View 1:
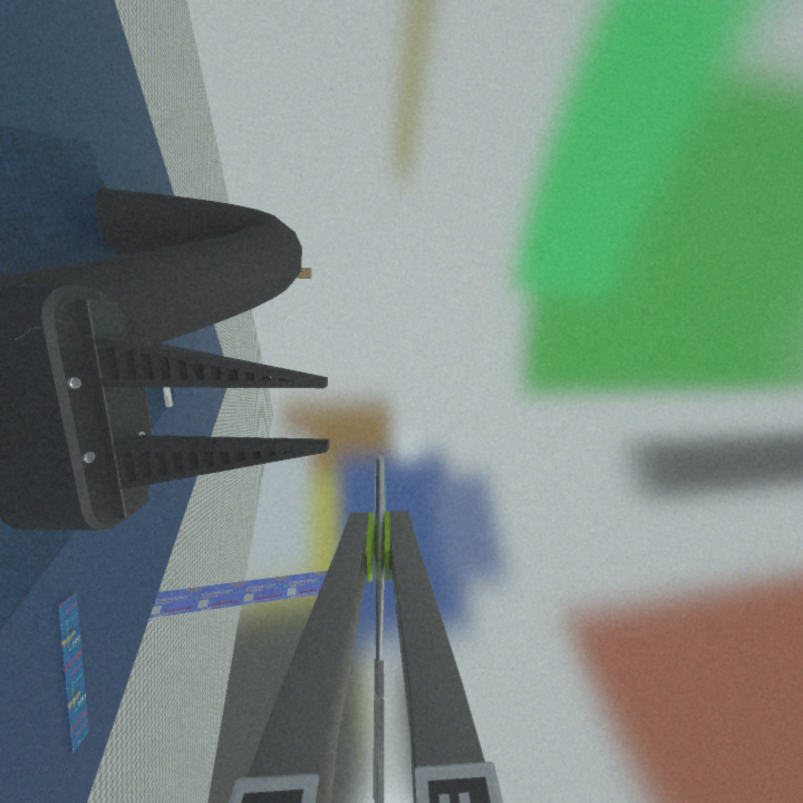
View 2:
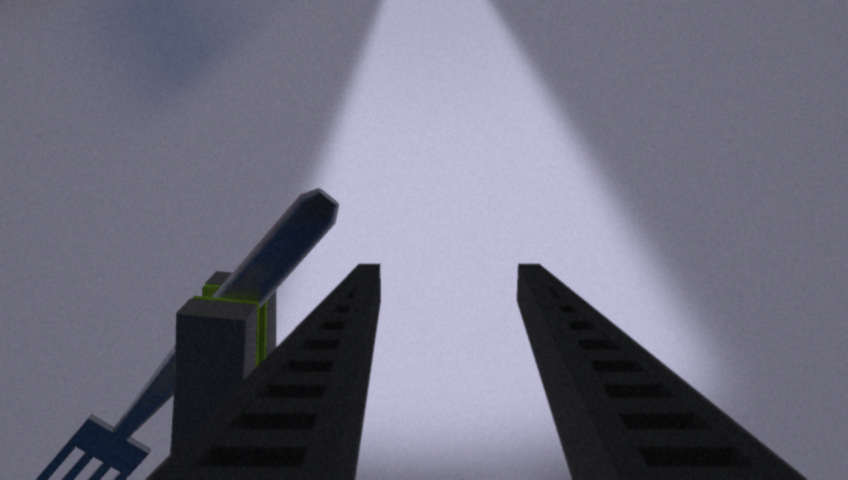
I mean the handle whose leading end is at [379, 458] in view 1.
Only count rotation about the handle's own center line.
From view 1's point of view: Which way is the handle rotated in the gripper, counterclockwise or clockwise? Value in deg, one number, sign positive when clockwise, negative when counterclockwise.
8
